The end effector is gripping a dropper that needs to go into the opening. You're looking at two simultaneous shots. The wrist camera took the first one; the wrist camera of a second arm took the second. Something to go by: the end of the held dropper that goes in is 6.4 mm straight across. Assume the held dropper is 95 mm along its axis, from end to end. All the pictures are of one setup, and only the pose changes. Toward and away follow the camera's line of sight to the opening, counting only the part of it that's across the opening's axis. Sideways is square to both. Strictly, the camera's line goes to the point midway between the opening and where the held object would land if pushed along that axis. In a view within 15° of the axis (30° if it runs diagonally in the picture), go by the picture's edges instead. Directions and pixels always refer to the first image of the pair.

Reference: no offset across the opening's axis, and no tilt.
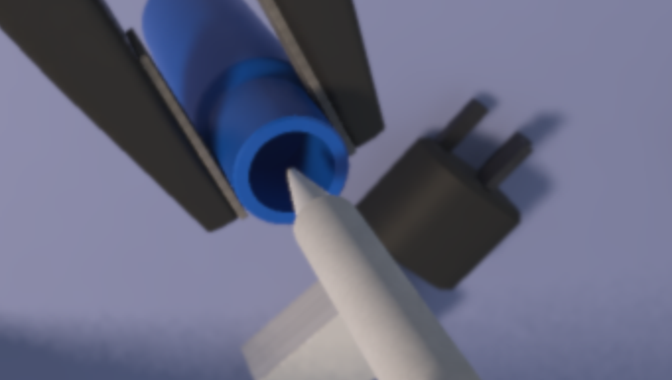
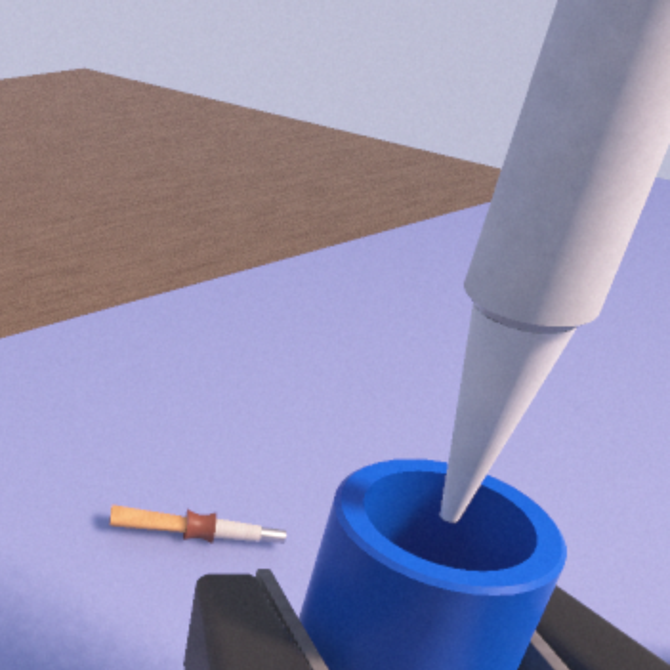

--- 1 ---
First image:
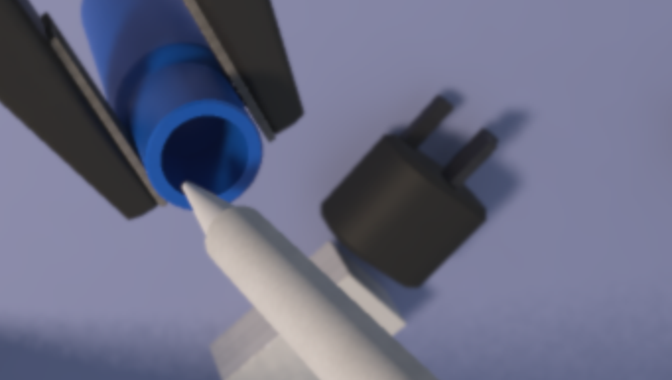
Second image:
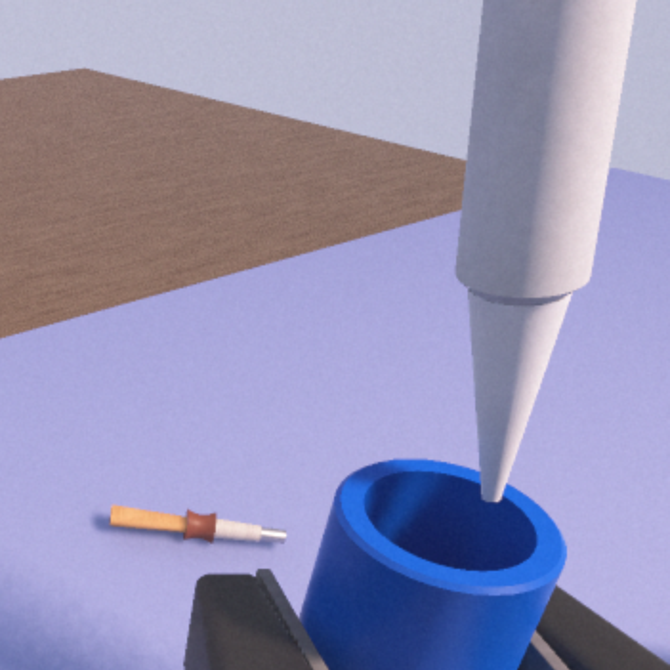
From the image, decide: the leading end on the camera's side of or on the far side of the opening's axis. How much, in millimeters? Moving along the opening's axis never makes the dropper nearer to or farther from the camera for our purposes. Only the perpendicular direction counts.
far side, 2.6 mm
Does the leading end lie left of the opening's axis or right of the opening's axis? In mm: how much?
left, 3.7 mm
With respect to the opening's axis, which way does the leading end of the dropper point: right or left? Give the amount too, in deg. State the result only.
left, 10°
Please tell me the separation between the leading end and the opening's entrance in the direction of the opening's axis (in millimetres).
0.3 mm

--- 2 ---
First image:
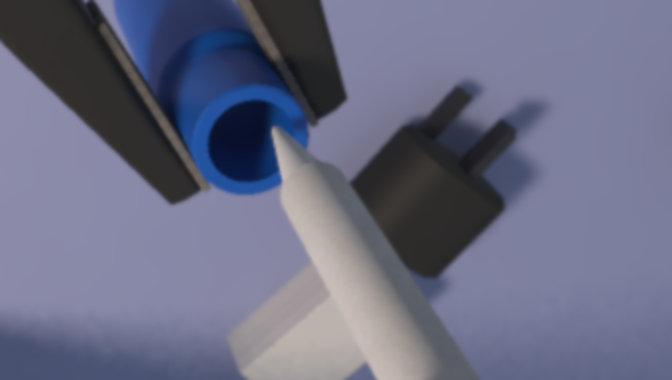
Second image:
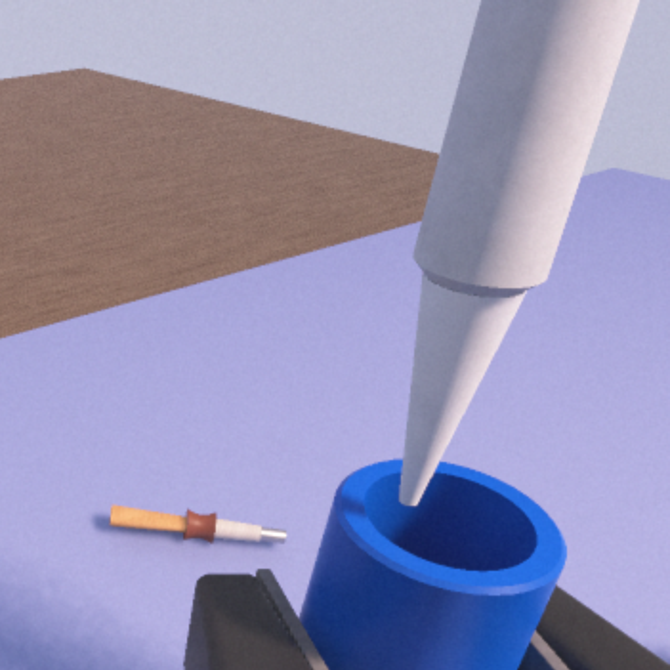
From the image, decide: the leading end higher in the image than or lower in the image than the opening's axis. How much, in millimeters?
higher, 2.2 mm
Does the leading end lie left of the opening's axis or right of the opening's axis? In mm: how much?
right, 2.9 mm
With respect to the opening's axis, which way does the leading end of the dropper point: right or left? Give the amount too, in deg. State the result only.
left, 2°
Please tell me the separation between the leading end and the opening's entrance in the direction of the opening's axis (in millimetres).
1.8 mm
